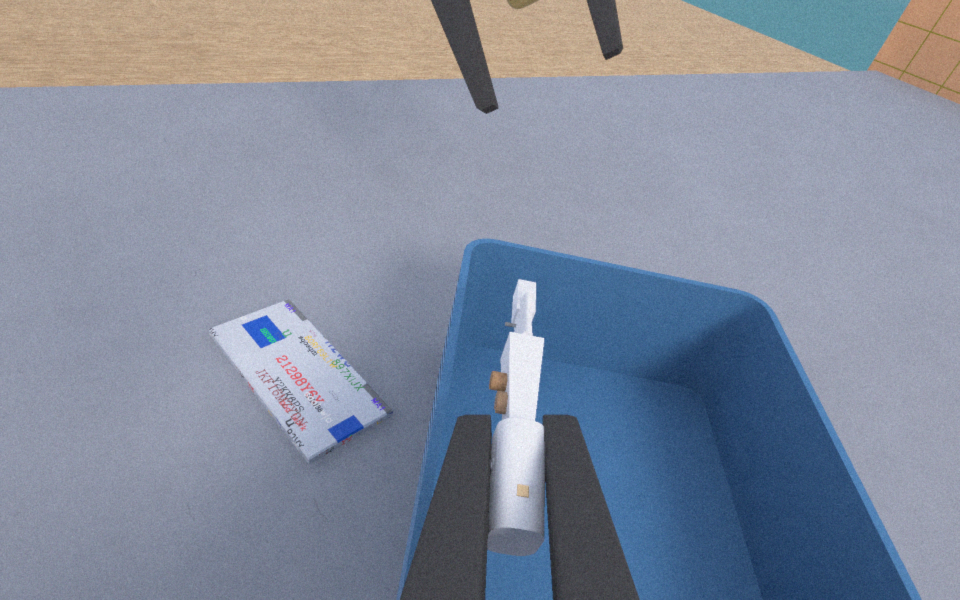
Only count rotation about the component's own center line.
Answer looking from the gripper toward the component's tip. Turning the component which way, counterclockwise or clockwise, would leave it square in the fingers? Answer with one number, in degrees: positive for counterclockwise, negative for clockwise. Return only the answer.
14
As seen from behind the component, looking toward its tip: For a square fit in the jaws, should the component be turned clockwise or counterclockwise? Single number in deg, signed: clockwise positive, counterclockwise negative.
-14
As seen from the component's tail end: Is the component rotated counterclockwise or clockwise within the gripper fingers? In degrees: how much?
clockwise, 14°
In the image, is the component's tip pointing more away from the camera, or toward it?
away
